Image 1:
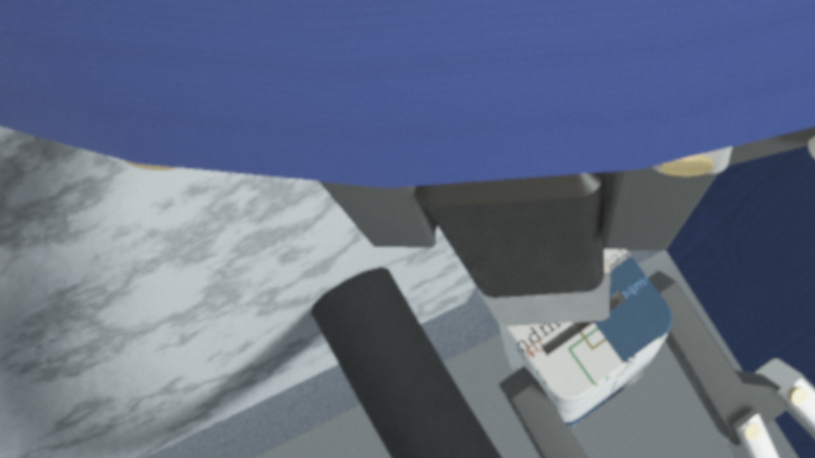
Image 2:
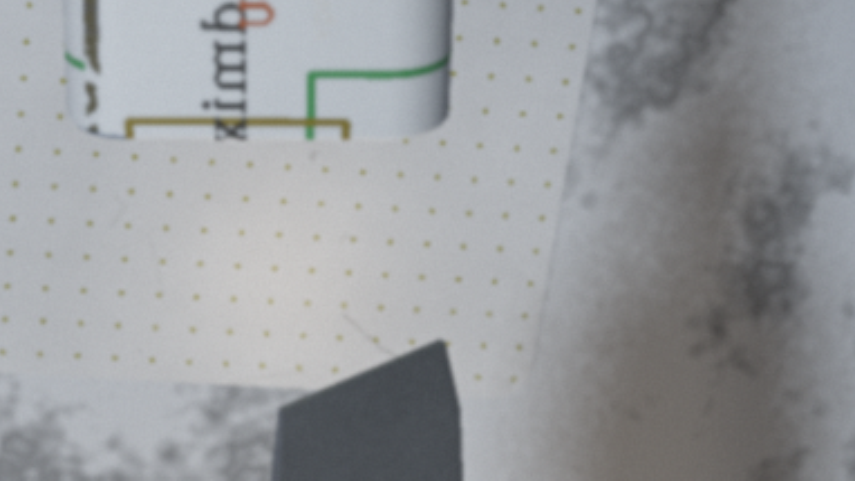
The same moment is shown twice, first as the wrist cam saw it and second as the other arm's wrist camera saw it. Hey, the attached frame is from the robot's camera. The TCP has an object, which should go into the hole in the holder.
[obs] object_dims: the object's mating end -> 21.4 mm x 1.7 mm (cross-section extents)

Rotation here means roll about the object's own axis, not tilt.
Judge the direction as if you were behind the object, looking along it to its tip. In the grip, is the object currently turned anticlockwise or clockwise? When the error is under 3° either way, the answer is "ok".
anticlockwise
